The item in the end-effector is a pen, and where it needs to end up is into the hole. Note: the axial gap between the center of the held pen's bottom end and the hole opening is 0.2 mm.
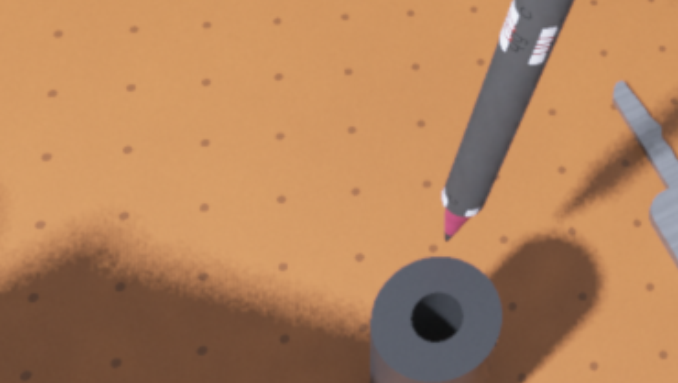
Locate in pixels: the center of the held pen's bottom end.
[446, 239]
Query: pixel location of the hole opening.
[437, 317]
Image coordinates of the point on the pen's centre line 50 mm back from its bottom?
[505, 94]
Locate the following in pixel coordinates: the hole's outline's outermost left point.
[411, 315]
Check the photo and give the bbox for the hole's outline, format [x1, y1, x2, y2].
[410, 292, 463, 342]
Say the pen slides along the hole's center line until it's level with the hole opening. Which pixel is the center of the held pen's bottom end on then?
[446, 240]
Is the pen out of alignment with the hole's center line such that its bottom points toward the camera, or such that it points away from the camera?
toward
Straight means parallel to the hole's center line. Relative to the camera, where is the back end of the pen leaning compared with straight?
Away from the camera
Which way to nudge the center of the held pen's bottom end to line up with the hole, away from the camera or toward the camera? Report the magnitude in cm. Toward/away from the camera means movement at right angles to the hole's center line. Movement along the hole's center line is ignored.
toward, 1.35 cm
